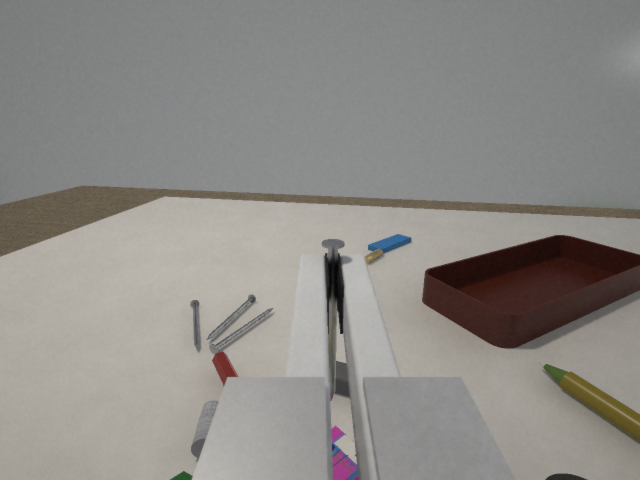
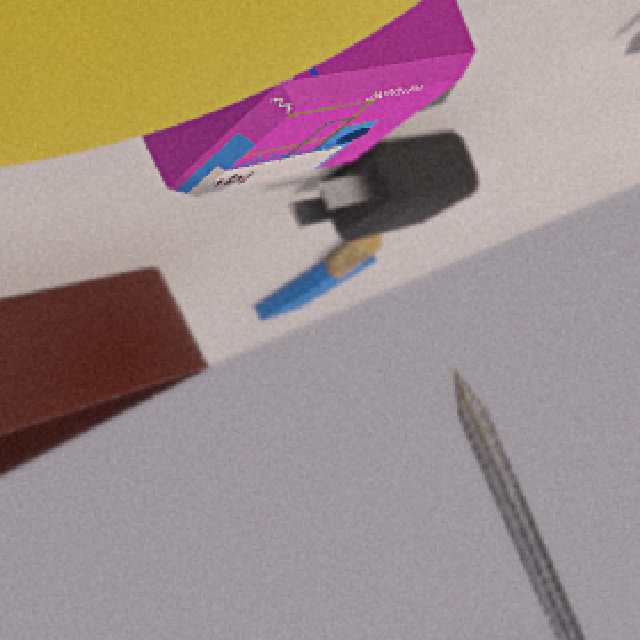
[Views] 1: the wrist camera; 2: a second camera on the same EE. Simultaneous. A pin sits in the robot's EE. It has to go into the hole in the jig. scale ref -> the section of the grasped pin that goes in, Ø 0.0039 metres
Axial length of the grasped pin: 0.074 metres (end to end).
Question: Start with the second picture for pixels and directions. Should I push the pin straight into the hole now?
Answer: Yes. It's lined up and straight, so guide it straight in.
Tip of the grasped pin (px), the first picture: (330, 400)
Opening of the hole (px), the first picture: (330, 447)
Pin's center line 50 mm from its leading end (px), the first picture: (332, 300)
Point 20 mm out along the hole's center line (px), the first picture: (330, 413)
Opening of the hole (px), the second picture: (352, 136)
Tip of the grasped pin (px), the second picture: (453, 368)
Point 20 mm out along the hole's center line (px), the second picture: (427, 309)
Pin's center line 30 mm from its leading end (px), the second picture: (549, 590)
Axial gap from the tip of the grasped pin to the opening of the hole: 27.4 mm
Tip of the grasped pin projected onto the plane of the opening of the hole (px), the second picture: (352, 136)
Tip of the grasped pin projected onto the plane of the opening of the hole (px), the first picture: (330, 447)
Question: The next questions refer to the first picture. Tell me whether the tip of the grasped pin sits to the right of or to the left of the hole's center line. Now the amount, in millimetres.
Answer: 0.0 mm
